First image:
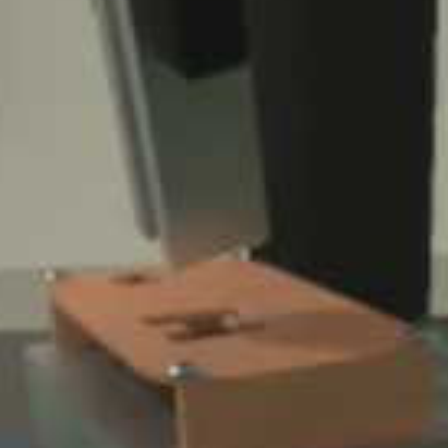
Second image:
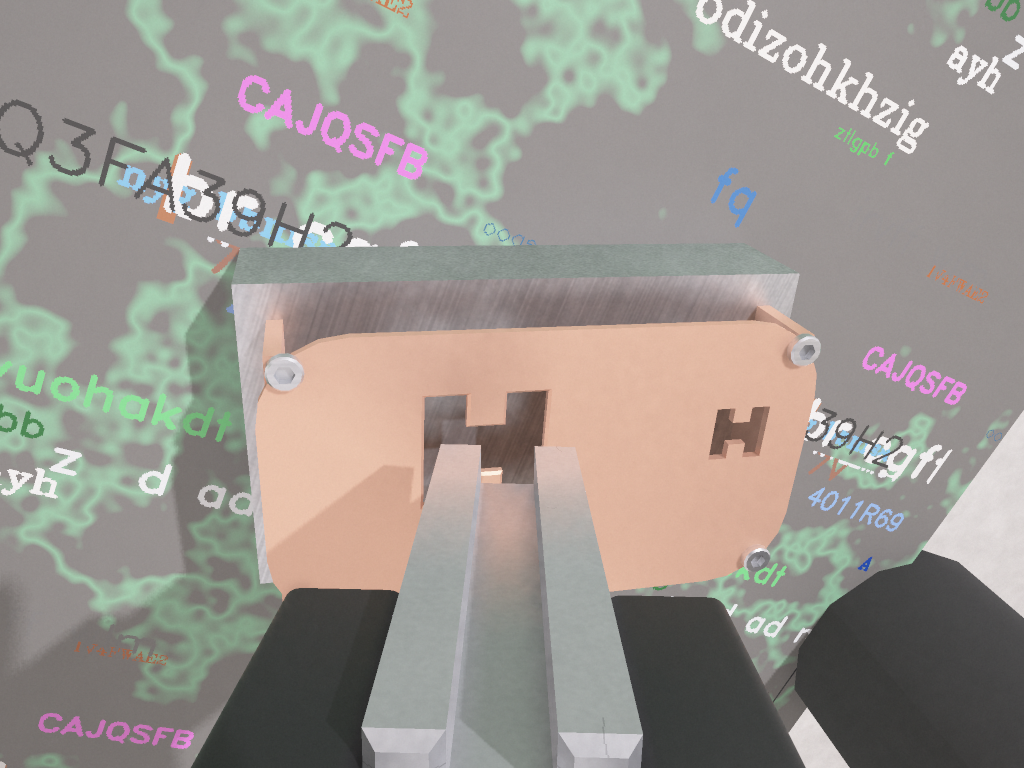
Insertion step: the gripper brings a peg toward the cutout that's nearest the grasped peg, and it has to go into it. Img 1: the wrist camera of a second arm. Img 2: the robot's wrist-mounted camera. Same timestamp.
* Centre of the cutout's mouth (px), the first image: (207, 322)
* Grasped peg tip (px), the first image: (202, 238)
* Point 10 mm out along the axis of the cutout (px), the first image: (205, 277)
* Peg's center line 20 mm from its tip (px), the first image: (188, 148)
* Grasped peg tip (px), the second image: (506, 505)
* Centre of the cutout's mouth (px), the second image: (485, 450)
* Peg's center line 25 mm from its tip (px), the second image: (505, 577)
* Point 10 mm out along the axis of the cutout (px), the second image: (497, 479)
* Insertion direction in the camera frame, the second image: [-0.22, -0.43, 0.88]
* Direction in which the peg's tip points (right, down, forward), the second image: [0.01, -0.24, 0.97]
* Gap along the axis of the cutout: 18.4 mm
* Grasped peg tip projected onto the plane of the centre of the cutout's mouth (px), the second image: (484, 449)
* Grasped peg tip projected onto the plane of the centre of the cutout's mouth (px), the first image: (206, 323)
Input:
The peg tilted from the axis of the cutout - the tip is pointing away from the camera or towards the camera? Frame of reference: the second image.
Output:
Away
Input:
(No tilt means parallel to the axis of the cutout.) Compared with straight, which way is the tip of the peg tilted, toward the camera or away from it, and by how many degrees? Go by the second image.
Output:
Away from the camera, 16°
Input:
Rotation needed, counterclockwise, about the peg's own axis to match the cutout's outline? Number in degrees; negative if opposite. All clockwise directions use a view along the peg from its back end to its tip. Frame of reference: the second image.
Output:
-1
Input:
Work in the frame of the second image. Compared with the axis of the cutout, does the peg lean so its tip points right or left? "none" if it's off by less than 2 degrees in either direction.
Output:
Right
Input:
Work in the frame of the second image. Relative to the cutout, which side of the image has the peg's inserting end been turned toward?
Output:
Right
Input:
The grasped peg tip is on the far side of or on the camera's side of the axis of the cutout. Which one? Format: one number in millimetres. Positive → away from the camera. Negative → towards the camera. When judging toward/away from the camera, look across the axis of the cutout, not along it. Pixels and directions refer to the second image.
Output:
-0.3
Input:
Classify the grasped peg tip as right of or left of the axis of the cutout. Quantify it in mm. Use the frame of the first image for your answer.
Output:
0.1 mm left
